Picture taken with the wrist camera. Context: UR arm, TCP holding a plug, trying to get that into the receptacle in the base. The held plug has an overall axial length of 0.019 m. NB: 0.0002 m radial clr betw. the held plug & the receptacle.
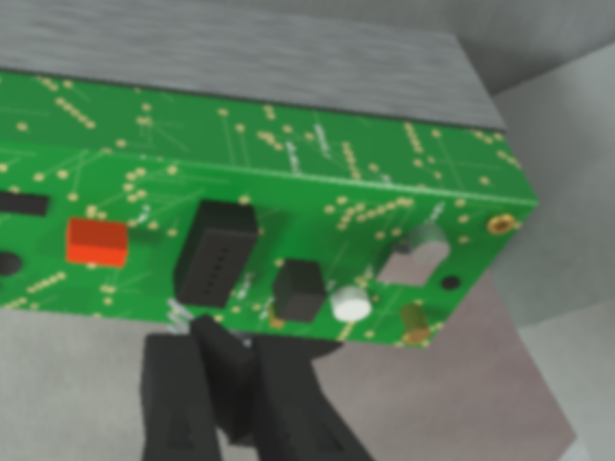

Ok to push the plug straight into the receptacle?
No. Swing the plug's back end 32.5° to the left and 11.1° further from the camera, pivoting on its leading end. Roll it 7.3° clockwise, as seen from its back end. Move the plug 10 mm to the right and 9 mm further from the camera. Then slide it straight in.
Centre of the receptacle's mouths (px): (216, 272)
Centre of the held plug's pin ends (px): (169, 331)
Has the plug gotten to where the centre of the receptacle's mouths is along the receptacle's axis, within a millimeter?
No
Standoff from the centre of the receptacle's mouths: 19 mm
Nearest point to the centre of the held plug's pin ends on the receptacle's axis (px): (229, 356)
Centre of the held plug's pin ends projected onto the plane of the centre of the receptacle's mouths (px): (161, 246)
